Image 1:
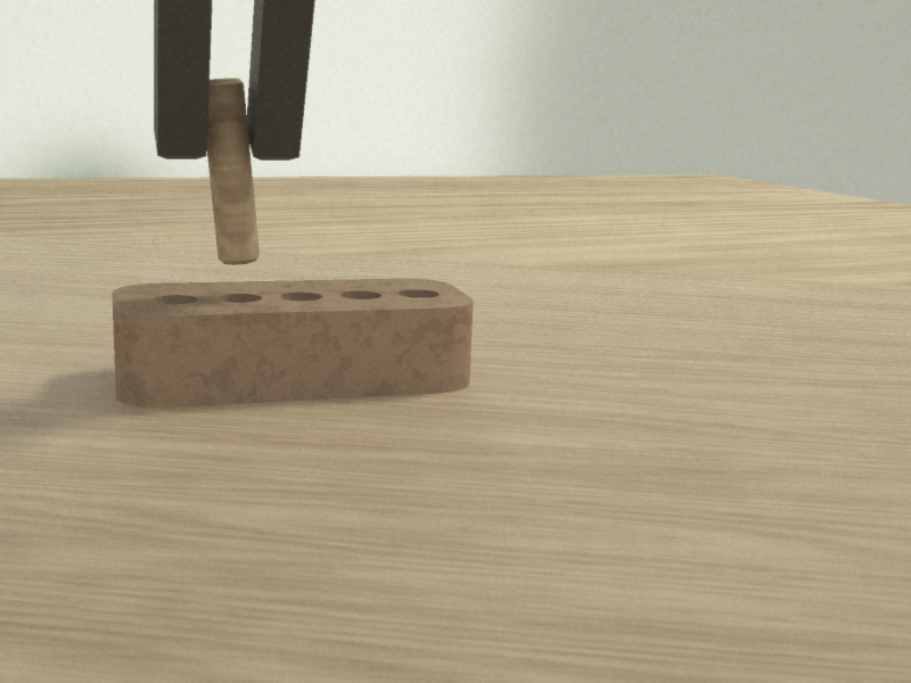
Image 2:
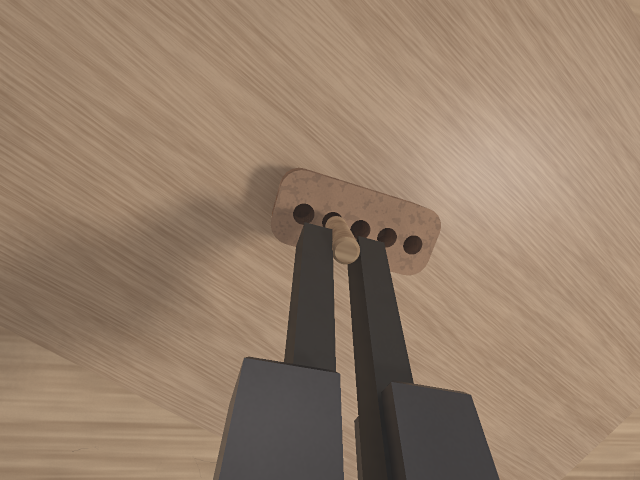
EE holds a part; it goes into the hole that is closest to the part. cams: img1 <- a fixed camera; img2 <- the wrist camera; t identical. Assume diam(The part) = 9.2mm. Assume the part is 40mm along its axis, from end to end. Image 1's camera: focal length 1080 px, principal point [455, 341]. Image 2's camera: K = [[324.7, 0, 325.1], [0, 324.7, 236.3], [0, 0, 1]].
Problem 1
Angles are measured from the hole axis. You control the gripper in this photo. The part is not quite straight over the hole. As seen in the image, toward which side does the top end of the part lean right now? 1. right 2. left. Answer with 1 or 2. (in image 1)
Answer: 2

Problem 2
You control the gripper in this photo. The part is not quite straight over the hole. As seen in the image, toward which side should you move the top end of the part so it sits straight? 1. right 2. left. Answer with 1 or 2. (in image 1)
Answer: 1
